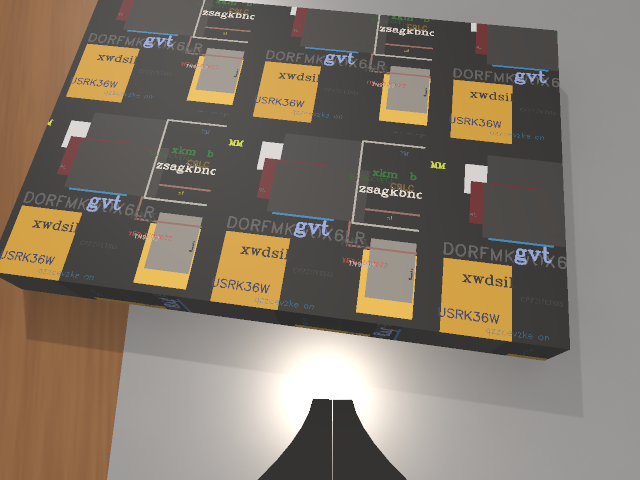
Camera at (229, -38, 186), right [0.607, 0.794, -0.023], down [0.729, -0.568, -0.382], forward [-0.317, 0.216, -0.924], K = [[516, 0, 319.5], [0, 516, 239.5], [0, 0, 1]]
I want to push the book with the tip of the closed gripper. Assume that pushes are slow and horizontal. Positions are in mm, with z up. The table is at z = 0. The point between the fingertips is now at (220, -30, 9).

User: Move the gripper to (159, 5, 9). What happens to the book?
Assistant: It slides along with almost no turn.

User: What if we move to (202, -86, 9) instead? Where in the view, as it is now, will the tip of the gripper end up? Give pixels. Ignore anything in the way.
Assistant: (156, 478)

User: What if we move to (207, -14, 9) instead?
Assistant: (347, 349)
